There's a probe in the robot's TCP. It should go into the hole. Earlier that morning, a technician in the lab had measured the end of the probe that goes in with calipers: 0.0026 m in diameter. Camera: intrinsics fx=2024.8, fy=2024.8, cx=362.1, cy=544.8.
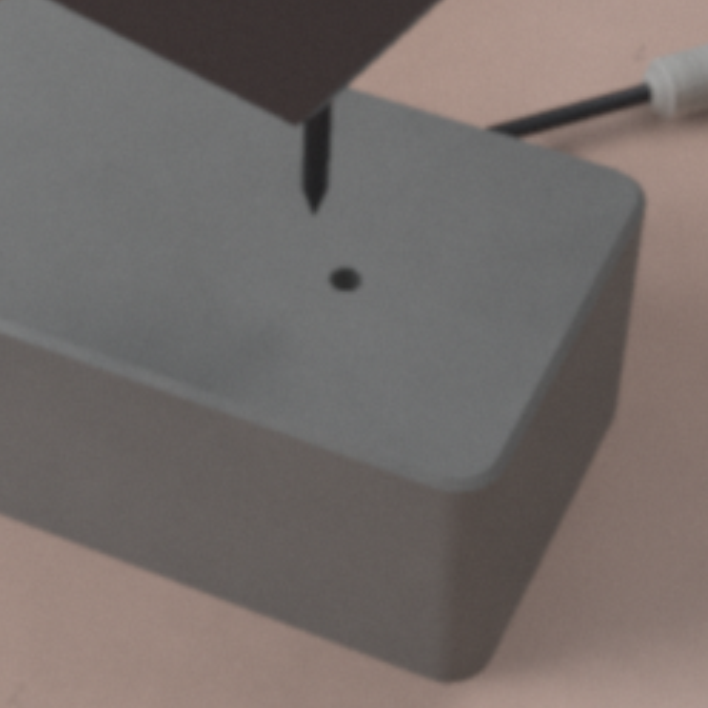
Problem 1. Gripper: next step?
Tilt the probe's back end 3° left and 5° to the far side, pivoting on its tip. Move the probe 3.0 mm right and 2.7 mm to the far side. Then push it straight in.

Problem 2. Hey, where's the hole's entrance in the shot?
(346, 278)

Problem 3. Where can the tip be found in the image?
(313, 213)

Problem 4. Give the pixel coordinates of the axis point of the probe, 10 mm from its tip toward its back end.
(316, 141)

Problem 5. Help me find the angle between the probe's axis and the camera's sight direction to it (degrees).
41

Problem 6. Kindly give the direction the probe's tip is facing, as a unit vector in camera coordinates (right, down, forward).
[-0.05, 0.52, 0.85]

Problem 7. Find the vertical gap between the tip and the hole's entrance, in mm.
11.7

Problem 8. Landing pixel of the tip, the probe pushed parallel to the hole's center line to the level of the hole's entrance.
(317, 299)

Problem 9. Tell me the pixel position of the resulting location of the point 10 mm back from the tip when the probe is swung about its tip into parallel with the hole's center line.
(310, 133)
